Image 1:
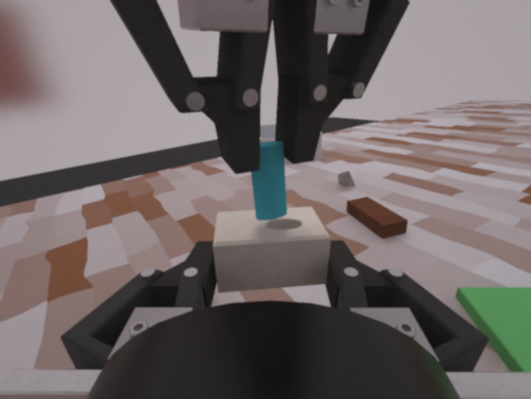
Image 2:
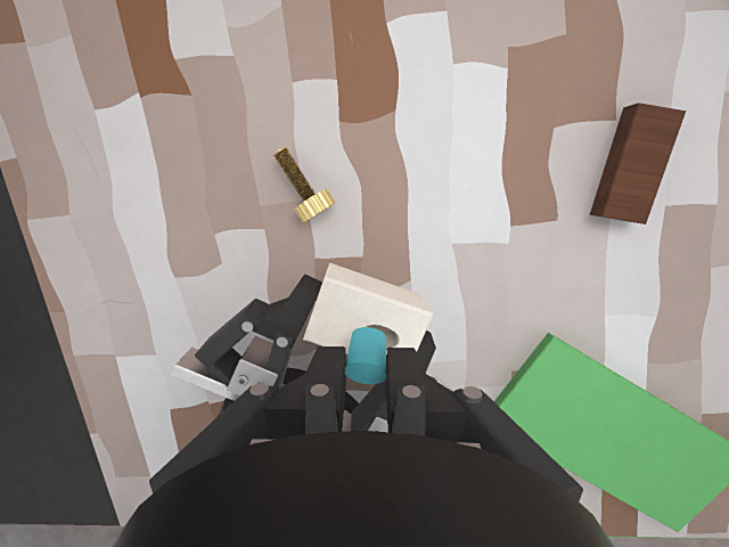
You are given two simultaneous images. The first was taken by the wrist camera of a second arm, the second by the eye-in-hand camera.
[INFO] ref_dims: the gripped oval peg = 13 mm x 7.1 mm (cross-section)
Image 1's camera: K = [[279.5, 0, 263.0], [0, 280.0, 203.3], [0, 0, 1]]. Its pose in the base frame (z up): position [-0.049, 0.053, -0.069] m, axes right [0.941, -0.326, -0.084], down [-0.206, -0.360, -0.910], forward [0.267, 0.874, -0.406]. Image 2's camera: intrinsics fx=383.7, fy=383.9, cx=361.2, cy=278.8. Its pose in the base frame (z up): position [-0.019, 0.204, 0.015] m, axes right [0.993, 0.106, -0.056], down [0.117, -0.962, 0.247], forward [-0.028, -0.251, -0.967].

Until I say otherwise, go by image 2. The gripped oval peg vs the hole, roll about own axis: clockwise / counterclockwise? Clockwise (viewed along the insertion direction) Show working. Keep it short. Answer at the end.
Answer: Across its tip, its midline runs from (352, 333) to (385, 339)
Matched to the hole, that would run from (353, 330) to (384, 341)
So it's rolled about 11° counterclockwise
So: Counterclockwise

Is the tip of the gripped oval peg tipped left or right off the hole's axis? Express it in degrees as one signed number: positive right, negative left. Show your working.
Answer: Tip at (369, 336)
20 mm back along its center line: (366, 360)
If it were straight, that would be at (370, 362)
The difference has a component of 3.4 px left
At about 3.09 px/mm, that's 3.4 / 3.09 = 1.1 mm
Its tail end leans asin(1.1 / 20) = 3° that way, so its tip points right
So: 3

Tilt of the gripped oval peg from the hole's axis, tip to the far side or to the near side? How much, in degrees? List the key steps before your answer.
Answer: Tip at (369, 336)
20 mm back along its center line: (366, 360)
If it were straight, that would be at (370, 362)
The difference has a component of 1.7 px to the near side
At about 2.79 px/mm, that's 1.7 / 2.79 = 0.6 mm
Its tail end leans asin(0.6 / 20) = 2° that way, so its tip points to the far side
So: 2° to the far side

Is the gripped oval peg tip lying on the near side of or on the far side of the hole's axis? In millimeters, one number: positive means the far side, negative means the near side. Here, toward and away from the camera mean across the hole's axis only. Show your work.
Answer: Image 2: tip at (369, 336), hole at (380, 337)
Image 1: tip at (271, 215), hole at (284, 223)
Let g be the gap along the axis, d the offset away from image 2's camera, and s the offset to the right in image 2
s ≈ -4.3 mm
In image 2 it looks -0.8 mm out along the axis: 0.42 g + 0.91 d + 0.03 s = -0.8
In image 1 it looks 3.2 mm out along the axis: 0.88 g - 0.39 d + 0.27 s = 3.2
Solving: g = 3.8 mm, d = -2.5 mm
So: -2.5

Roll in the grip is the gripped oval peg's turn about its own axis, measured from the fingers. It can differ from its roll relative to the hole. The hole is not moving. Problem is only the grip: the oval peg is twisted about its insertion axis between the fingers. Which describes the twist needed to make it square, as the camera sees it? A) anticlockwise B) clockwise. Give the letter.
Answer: A

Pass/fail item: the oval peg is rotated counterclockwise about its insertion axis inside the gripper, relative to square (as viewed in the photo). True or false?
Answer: False
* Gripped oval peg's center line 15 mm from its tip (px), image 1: (268, 179)
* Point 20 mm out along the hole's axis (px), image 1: (284, 176)
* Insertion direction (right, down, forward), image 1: [0.02, 0.91, 0.41]
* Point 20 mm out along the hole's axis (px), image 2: (383, 362)
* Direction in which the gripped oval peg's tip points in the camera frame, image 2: [0.06, -0.25, 0.97]
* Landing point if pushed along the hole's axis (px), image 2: (368, 332)
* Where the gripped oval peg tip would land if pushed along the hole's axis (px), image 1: (271, 223)
